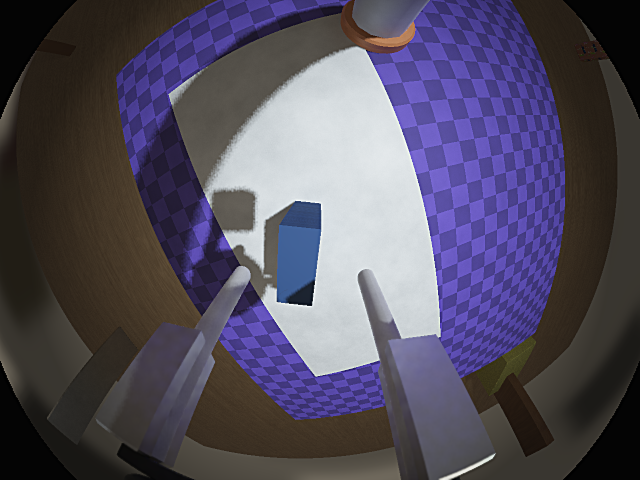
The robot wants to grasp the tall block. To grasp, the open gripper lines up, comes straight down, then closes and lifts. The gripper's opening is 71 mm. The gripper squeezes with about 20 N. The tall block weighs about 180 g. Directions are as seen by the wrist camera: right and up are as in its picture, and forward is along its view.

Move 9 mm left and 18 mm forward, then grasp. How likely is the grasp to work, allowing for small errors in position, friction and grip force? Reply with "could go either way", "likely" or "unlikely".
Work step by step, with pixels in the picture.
Open fingertips: (247, 269) and (340, 272)
Their height above the table: 103 mm
Way in: clear.
Between the pads: nothing. They close 3 mm short of it.
Answer: unlikely
